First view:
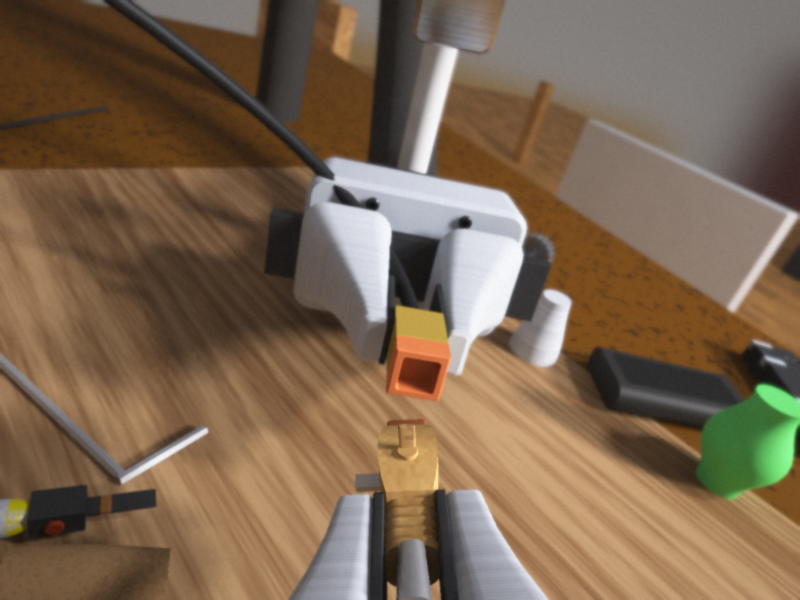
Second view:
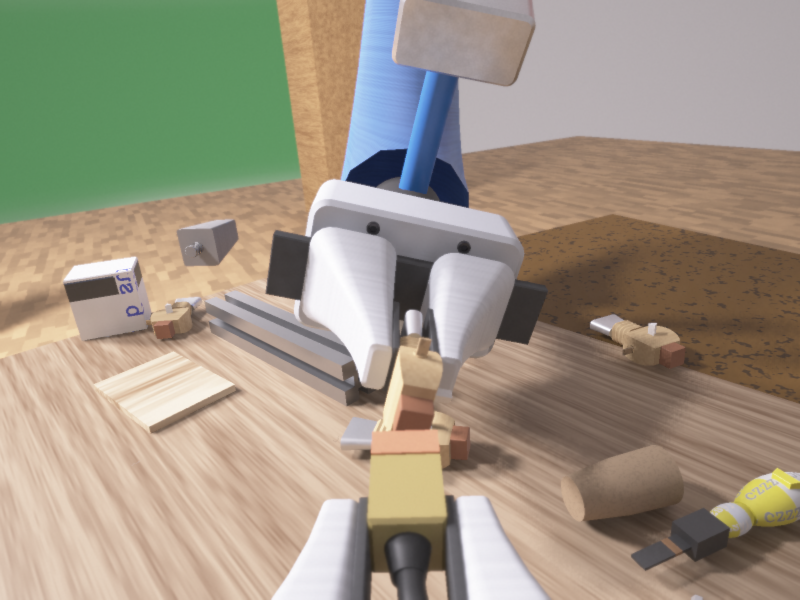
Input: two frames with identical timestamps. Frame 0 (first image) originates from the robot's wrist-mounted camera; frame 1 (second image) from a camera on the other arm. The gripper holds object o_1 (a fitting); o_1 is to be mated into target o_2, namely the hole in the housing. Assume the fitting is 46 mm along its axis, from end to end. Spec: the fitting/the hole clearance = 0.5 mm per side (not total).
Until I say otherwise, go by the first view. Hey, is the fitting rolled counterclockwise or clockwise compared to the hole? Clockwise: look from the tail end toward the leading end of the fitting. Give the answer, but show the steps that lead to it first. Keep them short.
Across its leading end, its midline runs from (388, 434) to (425, 433)
Matched to the hole, that would run from (389, 431) to (424, 436)
So it's rolled about 14° counterclockwise
=> counterclockwise
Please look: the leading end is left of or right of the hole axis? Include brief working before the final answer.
Leading end at (406, 434), hole at (418, 376)
Gap along the axis ≈ 16.1 mm
Pushed straight in, it lands at (405, 391)
Its miss has a component of 14.1 px left
Scale that way ≈ 3.98 px/mm
Offset = 14.1 / 3.98 = 3.5 mm
=> left
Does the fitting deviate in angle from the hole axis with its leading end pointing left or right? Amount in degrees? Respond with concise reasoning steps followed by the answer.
Leading end at (406, 434)
30 mm back along its center line: (411, 545)
If it were straight, that would be at (411, 545)
The difference has a component of 0.1 px left
At about 5.6 px/mm, that's 0.1 / 5.6 = 0.0 mm
Its tail end leans asin(0.0 / 30) = 0° that way
=> 0 deg
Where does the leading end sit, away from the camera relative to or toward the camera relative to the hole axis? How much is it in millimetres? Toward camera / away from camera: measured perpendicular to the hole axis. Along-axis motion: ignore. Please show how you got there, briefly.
The first view: leading end at (406, 434), hole at (418, 376)
The second view: leading end at (413, 425), hole at (405, 454)
Let g be the gap along the axis, d the offset away from the first view's camera, and s the offset to the right in the first view
s ≈ -3.5 mm
In the first view it looks 12.7 mm out along the axis: 0.57 g + 0.82 d + 0.02 s = 12.7
In the second view it looks 6.8 mm out along the axis: 0.66 g - 0.72 d + 0.2 s = 6.8
Solving: g = 16.1 mm, d = 4.4 mm
=> 4.4 mm away
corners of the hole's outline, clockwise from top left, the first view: (403, 357), (441, 363), (432, 395), (395, 389)
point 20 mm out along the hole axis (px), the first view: (422, 429)
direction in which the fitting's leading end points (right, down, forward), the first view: [-0.02, -0.45, 0.89]
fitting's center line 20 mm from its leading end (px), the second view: (411, 379)
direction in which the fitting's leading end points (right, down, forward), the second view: [0.01, 0.44, -0.90]
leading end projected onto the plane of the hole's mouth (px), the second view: (416, 473)
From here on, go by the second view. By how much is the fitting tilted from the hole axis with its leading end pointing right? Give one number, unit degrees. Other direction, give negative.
0
